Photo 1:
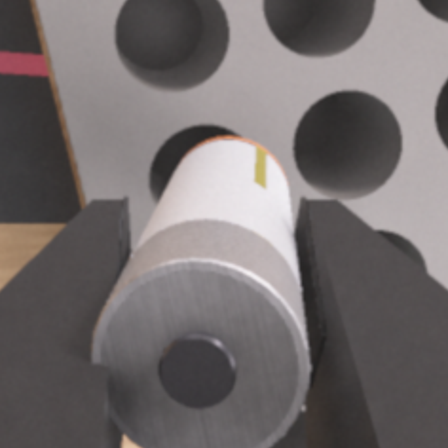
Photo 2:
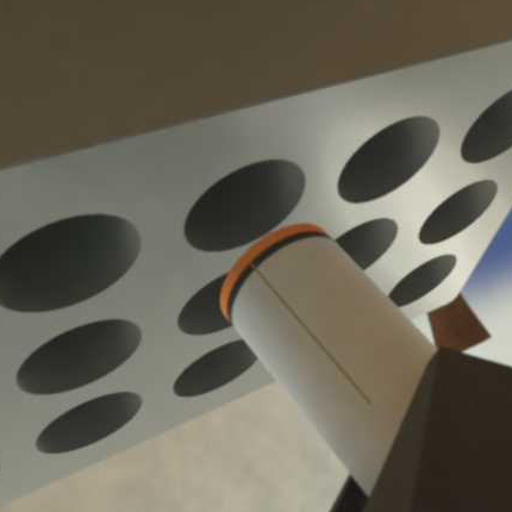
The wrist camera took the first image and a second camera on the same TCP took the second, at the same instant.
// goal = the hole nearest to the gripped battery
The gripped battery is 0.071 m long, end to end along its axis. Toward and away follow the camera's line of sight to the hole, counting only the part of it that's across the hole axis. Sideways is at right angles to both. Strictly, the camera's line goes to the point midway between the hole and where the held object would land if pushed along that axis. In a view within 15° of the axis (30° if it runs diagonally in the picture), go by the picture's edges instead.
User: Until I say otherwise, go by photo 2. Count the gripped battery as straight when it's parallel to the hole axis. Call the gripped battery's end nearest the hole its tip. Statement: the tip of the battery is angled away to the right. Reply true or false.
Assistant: false
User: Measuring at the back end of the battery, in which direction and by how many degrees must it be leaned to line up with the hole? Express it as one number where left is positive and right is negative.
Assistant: +7°
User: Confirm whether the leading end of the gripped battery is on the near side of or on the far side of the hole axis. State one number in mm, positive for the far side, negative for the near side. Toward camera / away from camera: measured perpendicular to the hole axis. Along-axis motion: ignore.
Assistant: 2.5
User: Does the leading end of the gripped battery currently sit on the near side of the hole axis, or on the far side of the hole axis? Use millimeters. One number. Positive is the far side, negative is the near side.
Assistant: 2.5
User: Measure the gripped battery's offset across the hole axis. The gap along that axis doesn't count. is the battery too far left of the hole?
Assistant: yes
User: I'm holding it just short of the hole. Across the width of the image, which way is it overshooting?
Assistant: To the left.
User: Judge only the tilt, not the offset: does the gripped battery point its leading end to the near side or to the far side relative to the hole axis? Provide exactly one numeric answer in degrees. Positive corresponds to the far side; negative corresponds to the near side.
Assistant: 9
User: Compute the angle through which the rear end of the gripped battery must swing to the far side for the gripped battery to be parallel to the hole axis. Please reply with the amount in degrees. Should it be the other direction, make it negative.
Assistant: 9
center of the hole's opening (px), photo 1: (205,179)
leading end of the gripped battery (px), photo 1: (229,193)
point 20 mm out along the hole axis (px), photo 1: (219,206)
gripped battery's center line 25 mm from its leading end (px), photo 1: (222,233)
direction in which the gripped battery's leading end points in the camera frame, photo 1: [0.12, -0.12, 0.99]
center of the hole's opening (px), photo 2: (246,207)
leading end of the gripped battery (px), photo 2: (276,274)
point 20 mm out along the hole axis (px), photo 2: (307,303)
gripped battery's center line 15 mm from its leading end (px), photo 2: (330,336)
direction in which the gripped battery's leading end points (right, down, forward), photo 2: [-0.62, -0.64, 0.45]
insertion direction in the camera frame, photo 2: [-0.54, -0.78, 0.33]
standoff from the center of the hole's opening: 11.8 mm
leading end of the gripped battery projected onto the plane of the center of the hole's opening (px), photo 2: (242,219)
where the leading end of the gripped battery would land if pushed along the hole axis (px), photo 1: (220,178)
